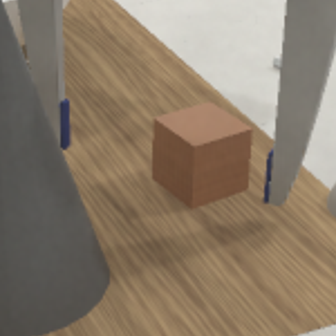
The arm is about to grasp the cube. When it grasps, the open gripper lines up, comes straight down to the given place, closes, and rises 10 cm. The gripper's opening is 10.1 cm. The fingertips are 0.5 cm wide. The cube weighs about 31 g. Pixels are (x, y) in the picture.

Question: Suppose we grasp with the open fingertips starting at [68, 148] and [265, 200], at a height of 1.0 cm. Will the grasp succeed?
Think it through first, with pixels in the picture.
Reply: Way in: clear.
The fingers overlap it by 2.3 cm from their tips.
They only catch its edge, so the first finger pushes it aside.
Answer: No
